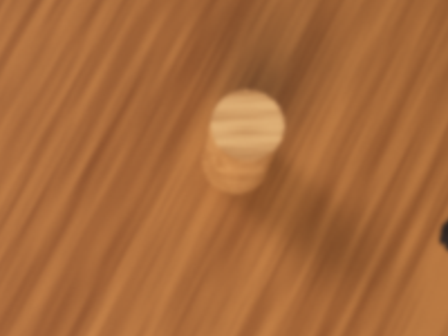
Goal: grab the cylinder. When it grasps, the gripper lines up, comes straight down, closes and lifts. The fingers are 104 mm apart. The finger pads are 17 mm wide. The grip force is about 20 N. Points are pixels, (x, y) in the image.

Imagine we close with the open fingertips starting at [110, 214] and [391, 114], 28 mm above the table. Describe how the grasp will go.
It's held firmly, and lifts cleanly.
